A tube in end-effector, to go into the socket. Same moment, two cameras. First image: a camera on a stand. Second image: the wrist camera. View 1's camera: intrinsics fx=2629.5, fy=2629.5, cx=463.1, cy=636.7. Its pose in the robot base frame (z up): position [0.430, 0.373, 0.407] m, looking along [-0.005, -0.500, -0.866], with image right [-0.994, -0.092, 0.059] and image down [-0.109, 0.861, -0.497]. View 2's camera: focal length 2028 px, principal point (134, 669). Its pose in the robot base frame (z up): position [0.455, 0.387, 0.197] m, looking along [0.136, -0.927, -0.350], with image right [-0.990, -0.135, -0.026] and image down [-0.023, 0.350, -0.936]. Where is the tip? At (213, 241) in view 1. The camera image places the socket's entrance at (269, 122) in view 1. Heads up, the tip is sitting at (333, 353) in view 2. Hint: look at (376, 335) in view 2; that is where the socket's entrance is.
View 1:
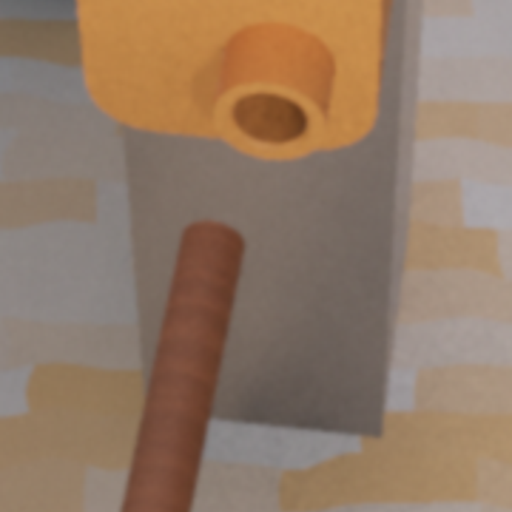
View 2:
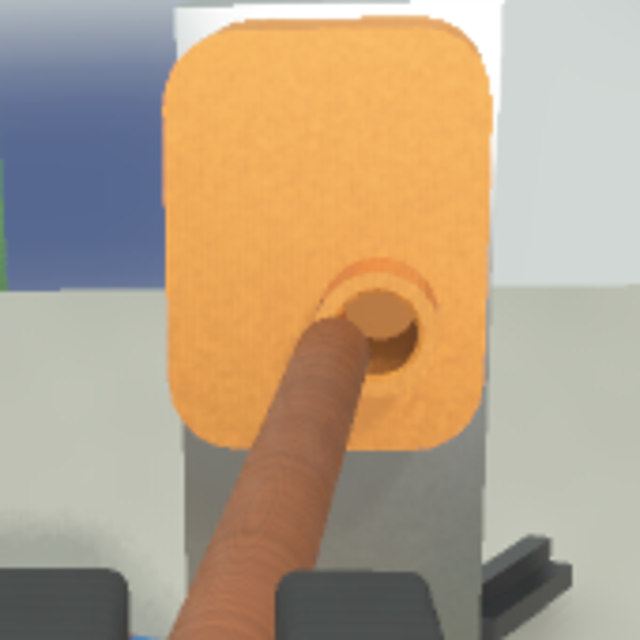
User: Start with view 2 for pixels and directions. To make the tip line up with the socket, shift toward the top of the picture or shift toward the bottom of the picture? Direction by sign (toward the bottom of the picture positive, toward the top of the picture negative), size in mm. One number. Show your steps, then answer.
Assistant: Tip at (333, 353), socket at (376, 335)
Gap along the axis ≈ 21.6 mm
Pushed straight in, it lands at (341, 314)
Its miss has a component of 19.9 px toward the top of the picture
Scale that way ≈ 8.71 px/mm
Offset = 19.9 / 8.71 = 2.3 mm
So: 2.3
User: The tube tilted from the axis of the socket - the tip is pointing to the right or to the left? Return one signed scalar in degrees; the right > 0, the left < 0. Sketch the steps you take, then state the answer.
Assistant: Tip at (333, 353)
50 mm back along its center line: (288, 479)
If it were straight, that would be at (305, 480)
The difference has a component of 17.1 px to the left
At about 12.18 px/mm, that's 17.1 / 12.18 = 1.4 mm
Its tail end leans asin(1.4 / 50) = 2° that way, so its tip points to the right
So: 2
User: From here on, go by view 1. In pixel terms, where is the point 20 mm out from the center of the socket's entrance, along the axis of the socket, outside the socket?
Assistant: (248, 247)
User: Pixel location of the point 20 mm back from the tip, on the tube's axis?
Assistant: (185, 375)
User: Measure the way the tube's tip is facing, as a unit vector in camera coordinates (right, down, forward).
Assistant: [0.12, -0.86, 0.50]
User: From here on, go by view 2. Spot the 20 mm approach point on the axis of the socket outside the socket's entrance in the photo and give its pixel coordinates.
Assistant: (371, 373)
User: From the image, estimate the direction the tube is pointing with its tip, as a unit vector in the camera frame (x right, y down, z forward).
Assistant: [0.16, -0.35, 0.92]
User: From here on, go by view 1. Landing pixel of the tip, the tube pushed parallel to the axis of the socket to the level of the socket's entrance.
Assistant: (237, 105)
